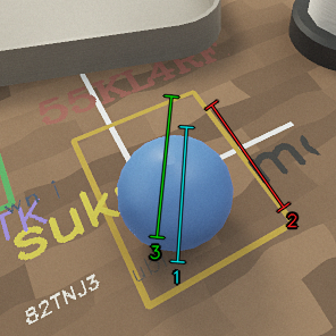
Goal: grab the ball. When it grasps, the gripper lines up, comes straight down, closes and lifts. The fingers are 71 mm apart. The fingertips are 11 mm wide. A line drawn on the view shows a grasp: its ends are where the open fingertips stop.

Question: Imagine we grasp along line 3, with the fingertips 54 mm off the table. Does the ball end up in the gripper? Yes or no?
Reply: No
